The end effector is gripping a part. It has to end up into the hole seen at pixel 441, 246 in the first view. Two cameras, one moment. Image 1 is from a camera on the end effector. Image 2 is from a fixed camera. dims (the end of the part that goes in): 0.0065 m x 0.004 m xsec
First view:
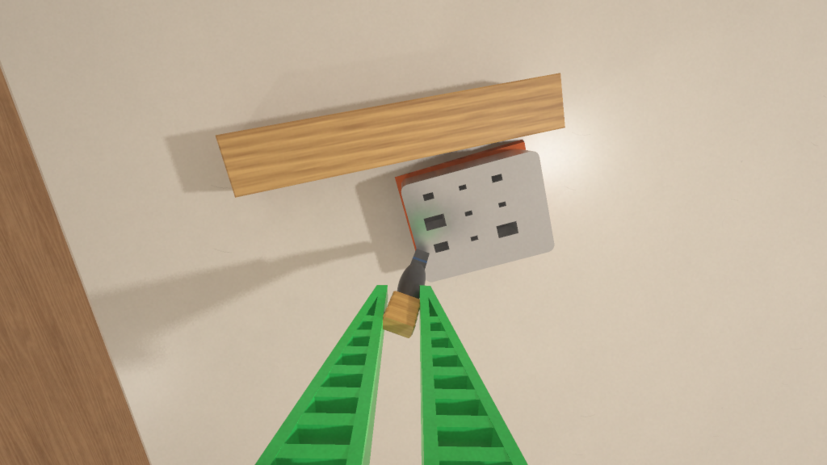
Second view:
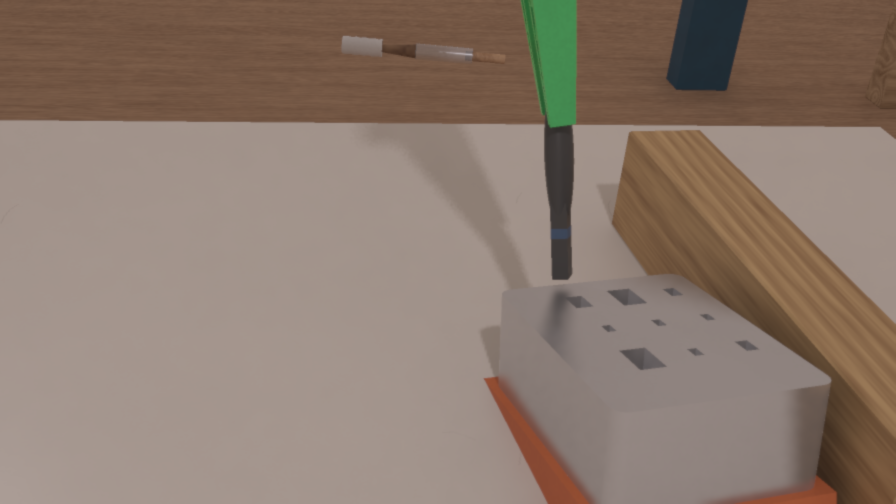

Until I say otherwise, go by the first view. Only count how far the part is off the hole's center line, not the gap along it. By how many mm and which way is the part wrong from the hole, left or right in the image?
9.8 mm left
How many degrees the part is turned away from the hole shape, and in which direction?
33° clockwise
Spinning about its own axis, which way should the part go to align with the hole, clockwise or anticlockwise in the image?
It should go anticlockwise.
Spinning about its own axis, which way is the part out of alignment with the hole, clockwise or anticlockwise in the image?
It's out clockwise.
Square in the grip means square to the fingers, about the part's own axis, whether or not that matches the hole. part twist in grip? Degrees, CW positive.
+16°
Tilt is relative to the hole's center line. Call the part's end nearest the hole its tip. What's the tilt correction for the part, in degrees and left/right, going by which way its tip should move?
11° left
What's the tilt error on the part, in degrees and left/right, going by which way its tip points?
11° right
